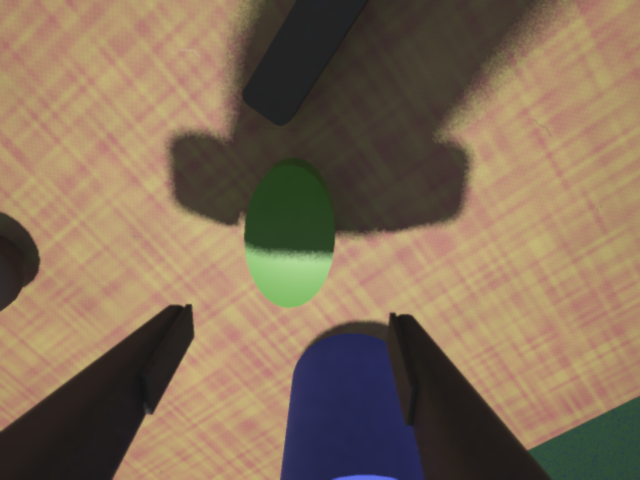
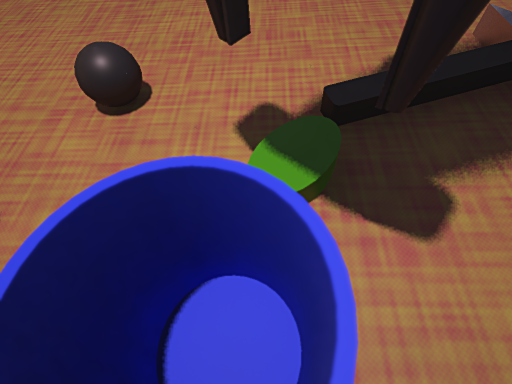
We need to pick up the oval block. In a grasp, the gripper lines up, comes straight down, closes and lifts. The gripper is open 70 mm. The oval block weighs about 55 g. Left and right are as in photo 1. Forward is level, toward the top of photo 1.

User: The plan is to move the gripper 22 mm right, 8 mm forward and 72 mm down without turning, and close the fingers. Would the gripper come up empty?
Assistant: Yes
